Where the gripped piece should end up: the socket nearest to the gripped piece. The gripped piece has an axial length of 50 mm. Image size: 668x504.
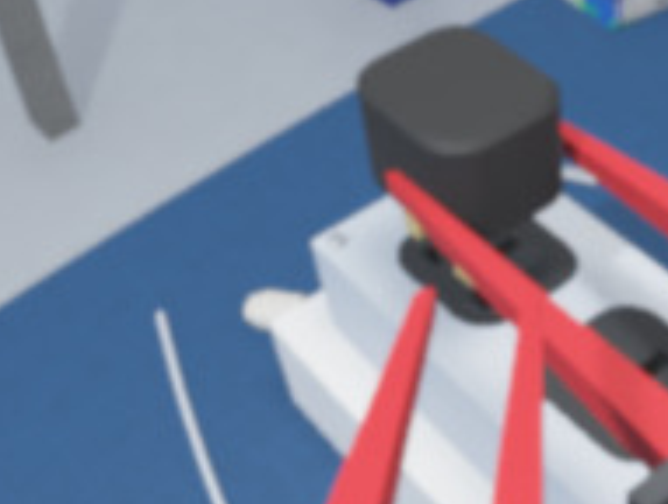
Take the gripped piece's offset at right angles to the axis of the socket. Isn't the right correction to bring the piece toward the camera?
No

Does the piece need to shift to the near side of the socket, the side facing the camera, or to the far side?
far

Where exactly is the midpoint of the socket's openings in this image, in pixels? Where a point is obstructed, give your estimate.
(486, 257)

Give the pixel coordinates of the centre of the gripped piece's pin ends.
(473, 236)

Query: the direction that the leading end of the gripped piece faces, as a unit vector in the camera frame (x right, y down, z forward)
[0.01, 0.70, 0.72]

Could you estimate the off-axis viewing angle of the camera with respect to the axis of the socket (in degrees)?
45

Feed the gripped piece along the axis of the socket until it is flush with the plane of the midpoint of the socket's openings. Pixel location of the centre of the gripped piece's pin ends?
(479, 286)

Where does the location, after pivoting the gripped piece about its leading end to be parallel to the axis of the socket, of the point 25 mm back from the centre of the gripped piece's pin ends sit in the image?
(464, 162)
